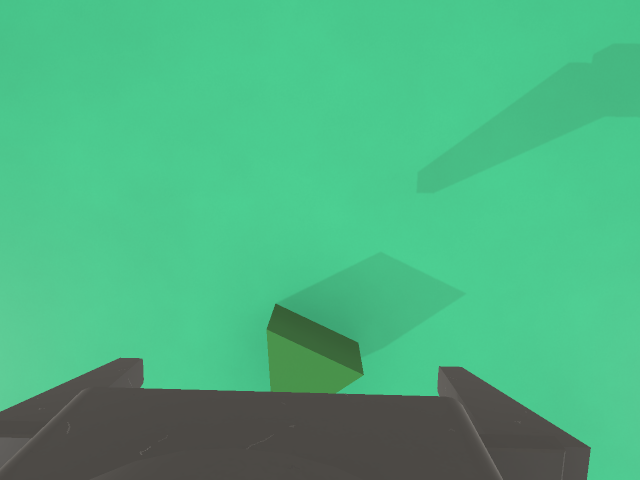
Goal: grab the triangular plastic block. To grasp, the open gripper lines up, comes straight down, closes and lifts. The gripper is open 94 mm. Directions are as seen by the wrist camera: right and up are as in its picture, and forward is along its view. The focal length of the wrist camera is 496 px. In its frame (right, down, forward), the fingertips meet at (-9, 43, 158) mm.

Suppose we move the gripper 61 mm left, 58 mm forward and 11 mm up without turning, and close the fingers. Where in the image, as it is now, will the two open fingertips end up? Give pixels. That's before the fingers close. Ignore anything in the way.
(51, 310) and (266, 316)

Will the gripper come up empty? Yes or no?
Yes

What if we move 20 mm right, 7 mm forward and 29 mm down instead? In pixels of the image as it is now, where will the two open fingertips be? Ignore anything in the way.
(209, 450) and (492, 458)

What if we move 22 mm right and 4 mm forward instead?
(215, 366) and (503, 374)

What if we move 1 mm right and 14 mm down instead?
(146, 414) and (440, 422)
